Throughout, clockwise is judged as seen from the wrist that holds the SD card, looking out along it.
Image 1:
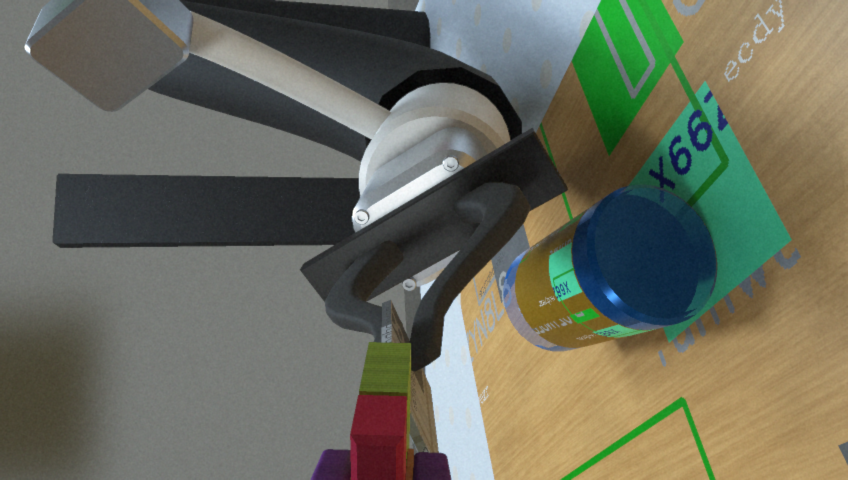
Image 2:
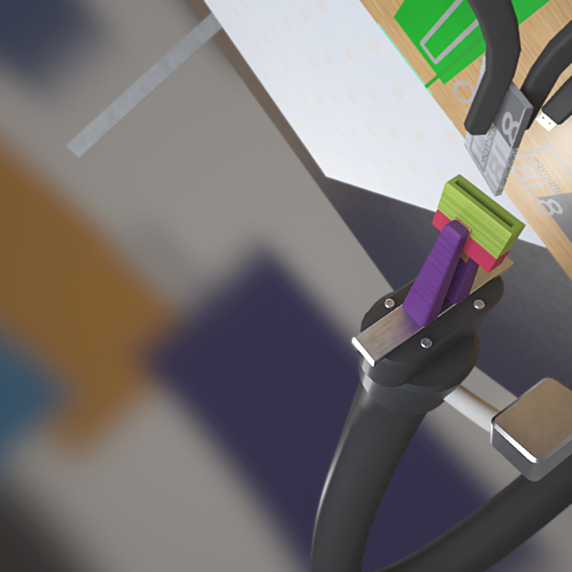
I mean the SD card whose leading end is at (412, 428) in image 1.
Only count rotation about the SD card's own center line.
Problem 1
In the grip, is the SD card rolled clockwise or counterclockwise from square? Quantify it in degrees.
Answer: Counterclockwise, 11°
